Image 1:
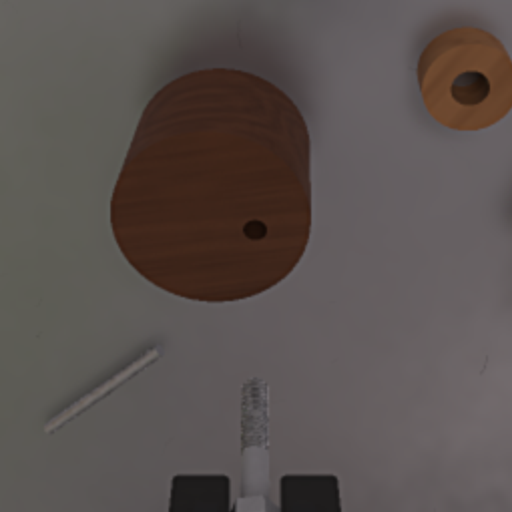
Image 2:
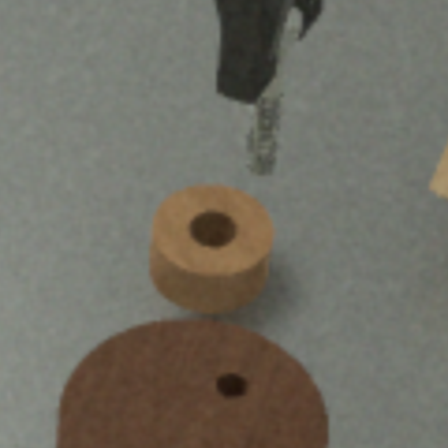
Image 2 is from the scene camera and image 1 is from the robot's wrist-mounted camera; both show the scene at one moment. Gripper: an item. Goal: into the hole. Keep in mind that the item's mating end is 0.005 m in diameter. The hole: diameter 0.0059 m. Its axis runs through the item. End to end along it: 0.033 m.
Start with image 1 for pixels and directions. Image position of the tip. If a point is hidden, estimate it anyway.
(254, 387)

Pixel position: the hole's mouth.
(255, 230)

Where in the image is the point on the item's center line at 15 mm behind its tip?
(254, 446)

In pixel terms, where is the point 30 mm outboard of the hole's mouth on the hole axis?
(247, 309)

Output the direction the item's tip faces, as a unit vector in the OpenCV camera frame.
[0.00, -0.37, 0.93]

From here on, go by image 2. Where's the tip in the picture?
(260, 167)

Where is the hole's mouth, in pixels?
(231, 385)

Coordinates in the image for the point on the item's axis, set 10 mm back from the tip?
(265, 123)

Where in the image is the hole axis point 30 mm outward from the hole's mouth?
(246, 277)

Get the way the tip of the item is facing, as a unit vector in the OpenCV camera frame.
[0.02, 0.60, 0.80]

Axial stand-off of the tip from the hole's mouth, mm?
54 mm

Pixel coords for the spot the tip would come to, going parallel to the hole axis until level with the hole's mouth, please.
(232, 372)

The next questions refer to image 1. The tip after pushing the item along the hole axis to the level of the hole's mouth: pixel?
(266, 225)

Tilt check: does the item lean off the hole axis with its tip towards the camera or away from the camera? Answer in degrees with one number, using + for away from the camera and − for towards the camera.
3

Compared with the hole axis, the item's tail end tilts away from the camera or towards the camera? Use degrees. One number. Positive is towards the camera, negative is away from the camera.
3

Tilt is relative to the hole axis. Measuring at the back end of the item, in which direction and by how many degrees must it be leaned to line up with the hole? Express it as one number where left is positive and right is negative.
+3°

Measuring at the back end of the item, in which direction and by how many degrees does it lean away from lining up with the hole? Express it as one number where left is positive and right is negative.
-3°

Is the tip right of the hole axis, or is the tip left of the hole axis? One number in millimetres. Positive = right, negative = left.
3

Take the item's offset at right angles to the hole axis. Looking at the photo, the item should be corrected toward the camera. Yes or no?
No

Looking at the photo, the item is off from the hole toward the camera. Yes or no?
Yes

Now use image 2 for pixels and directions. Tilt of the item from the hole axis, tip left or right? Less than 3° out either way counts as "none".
none
